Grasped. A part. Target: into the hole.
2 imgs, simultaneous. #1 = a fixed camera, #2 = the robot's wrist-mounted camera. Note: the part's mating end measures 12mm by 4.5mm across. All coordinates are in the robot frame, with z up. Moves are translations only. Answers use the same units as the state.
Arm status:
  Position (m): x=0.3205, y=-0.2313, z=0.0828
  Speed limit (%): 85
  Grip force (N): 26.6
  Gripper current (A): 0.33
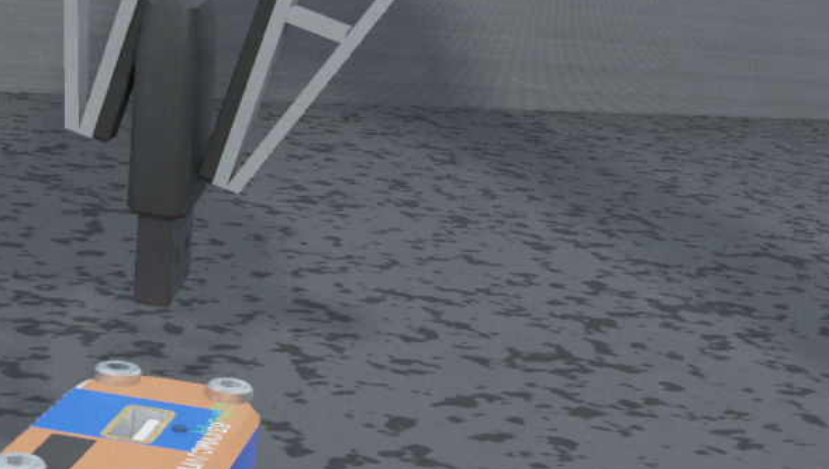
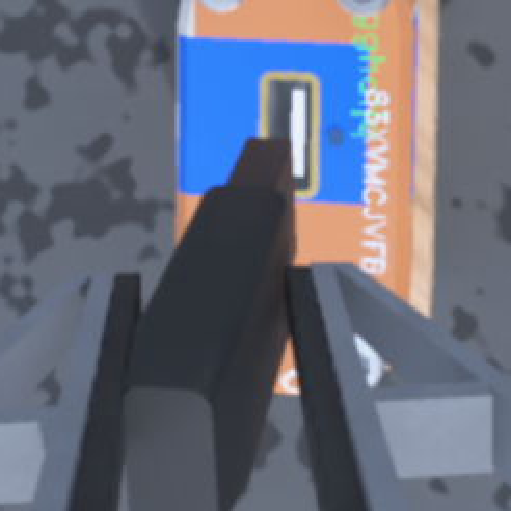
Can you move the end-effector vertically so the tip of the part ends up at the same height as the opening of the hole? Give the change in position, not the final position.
x=0.0000, y=0.0000, z=-0.0184
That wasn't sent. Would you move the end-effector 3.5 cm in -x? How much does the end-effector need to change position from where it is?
x=-0.0350, y=0.0000, z=0.0000
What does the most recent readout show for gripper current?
0.33 A
